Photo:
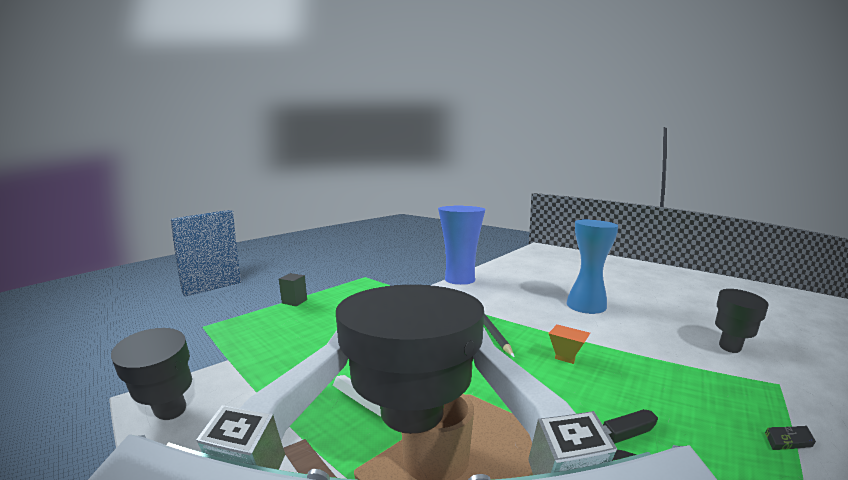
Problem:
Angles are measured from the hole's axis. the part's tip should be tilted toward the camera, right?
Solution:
no
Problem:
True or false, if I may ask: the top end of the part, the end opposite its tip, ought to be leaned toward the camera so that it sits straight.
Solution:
True
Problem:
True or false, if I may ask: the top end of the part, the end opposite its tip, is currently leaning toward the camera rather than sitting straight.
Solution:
False
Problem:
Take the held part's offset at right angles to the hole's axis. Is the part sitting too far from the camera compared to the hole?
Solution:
No
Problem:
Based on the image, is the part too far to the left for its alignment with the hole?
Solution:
Yes
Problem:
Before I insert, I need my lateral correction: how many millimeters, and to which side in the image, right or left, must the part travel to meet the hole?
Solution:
11.6 mm, right
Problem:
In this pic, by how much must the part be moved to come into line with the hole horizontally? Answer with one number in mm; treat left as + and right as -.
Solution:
-11.6 mm
